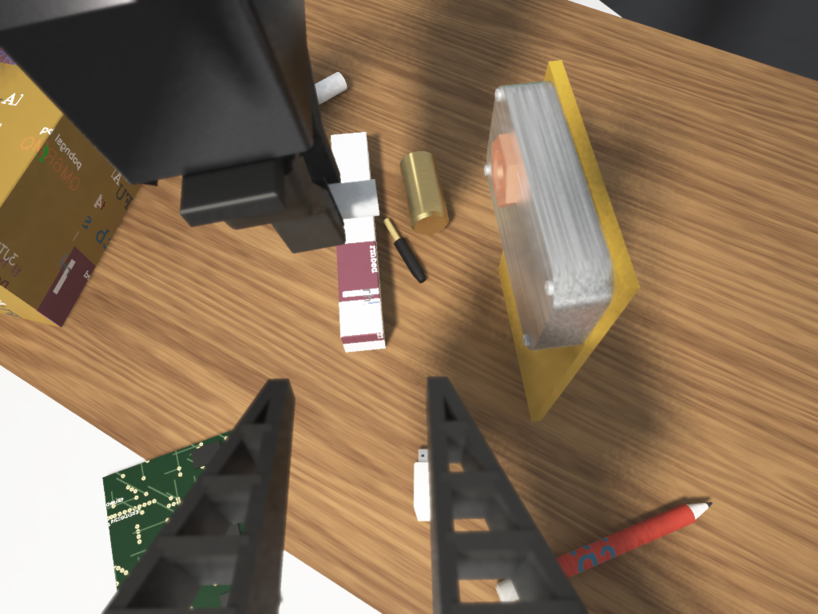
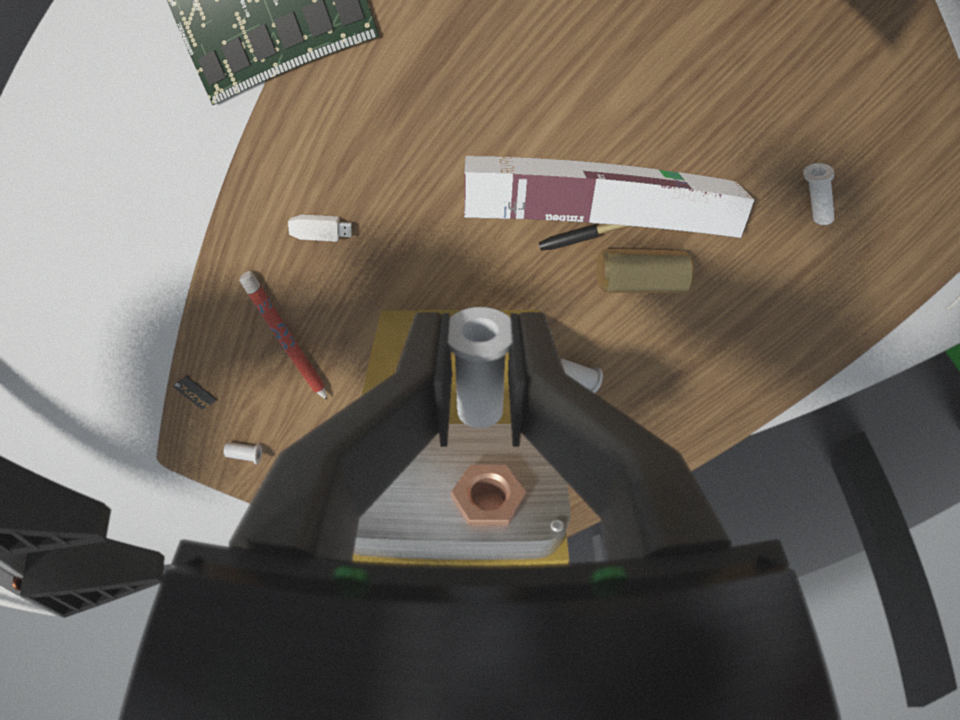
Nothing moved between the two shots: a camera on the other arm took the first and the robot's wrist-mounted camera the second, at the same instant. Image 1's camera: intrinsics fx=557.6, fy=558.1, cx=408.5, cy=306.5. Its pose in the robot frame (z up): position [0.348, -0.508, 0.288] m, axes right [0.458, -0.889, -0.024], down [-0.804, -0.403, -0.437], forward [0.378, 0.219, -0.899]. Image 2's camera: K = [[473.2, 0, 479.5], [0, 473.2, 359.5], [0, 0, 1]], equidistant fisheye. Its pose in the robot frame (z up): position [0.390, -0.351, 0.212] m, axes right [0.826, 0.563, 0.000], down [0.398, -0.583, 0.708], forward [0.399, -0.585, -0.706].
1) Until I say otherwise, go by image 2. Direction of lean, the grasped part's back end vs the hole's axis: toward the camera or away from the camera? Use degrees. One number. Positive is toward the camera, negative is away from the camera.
0
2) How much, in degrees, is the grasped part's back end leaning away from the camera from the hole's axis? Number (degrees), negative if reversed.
0
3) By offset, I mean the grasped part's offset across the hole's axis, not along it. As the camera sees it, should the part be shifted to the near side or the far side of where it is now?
the near side
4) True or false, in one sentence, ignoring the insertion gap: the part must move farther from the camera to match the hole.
False, it must not move farther from the camera.
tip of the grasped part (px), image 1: (377, 197)
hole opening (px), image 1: (498, 172)
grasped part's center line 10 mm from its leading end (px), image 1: (349, 200)
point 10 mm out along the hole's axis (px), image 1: (470, 175)
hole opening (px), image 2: (488, 491)
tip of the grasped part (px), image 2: (480, 410)
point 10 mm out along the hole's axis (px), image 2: (489, 477)
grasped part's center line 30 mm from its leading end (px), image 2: (479, 332)
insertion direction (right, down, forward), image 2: [0.00, 0.71, 0.71]
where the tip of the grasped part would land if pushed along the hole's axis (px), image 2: (480, 486)
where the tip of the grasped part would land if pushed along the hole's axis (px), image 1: (499, 183)
